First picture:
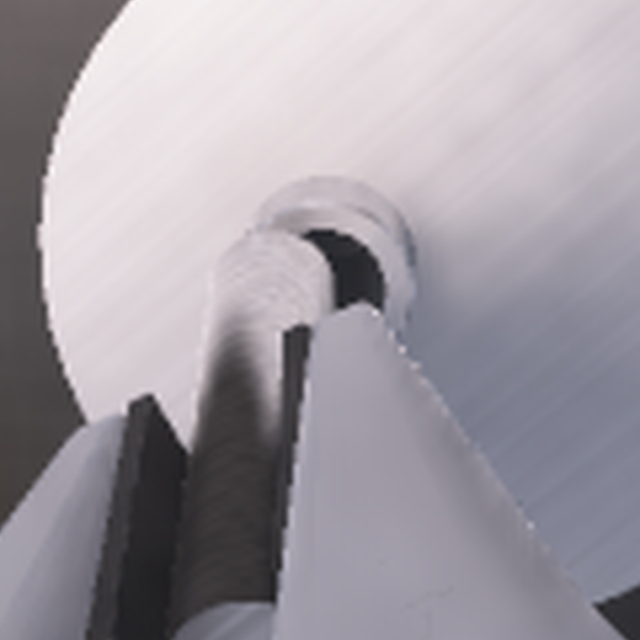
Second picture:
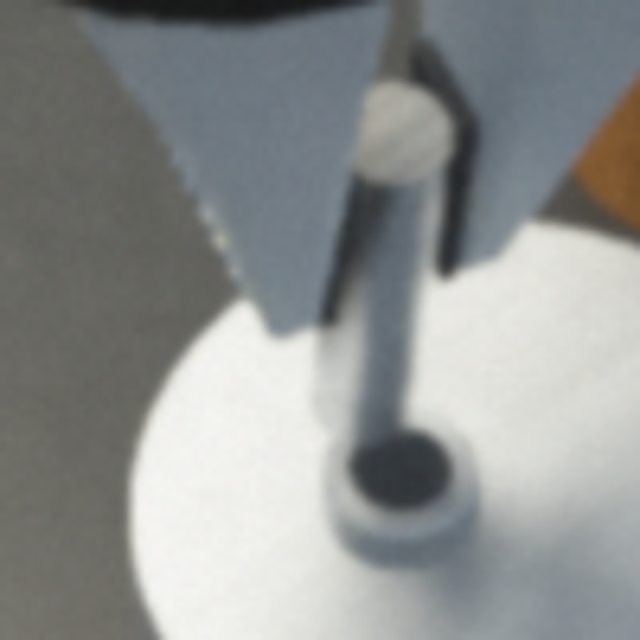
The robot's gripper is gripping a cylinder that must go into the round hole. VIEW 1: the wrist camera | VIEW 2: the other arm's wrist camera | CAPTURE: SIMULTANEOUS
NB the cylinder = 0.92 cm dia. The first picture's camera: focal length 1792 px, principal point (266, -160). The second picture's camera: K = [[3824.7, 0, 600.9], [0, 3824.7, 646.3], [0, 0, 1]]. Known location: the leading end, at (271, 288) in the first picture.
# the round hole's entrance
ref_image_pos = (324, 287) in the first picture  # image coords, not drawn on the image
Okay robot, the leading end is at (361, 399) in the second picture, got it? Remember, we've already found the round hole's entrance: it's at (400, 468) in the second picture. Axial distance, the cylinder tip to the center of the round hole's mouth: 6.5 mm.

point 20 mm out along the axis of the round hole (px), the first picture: (307, 407)
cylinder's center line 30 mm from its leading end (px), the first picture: (258, 545)
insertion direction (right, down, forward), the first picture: [0.09, -0.15, 0.98]
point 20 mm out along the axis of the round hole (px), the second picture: (403, 330)
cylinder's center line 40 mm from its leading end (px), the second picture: (391, 140)
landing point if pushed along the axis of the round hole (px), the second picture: (360, 443)
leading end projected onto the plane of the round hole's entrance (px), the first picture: (279, 254)
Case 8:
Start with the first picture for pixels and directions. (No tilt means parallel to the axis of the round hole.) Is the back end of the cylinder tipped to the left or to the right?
right
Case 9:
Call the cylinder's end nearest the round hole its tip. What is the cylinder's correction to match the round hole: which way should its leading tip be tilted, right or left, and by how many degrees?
Right, 4.2 degrees
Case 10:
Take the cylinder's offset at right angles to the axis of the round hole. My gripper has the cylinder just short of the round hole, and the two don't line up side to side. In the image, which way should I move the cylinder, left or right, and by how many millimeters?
Right, 3.9 mm
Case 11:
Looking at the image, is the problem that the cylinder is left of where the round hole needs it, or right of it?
It's left of it.
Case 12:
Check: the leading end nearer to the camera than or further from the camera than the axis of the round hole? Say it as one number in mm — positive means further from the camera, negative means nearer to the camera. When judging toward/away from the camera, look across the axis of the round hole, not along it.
-1.9
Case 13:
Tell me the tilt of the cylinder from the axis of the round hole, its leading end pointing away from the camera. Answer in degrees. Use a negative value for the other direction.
-5.1
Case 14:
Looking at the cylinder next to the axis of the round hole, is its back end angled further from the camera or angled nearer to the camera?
further
